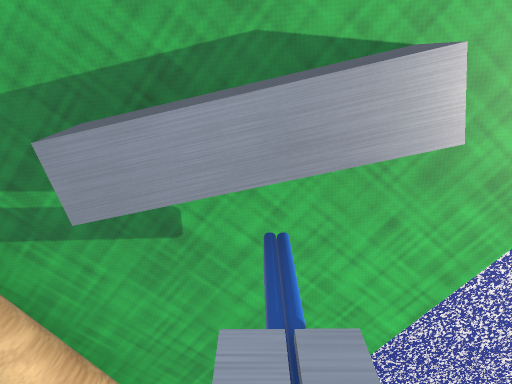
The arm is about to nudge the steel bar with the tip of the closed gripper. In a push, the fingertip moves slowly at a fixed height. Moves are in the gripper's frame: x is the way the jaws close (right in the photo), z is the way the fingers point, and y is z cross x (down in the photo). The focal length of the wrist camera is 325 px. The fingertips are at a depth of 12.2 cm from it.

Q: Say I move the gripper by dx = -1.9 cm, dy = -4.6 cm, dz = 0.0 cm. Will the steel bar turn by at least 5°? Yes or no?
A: Yes
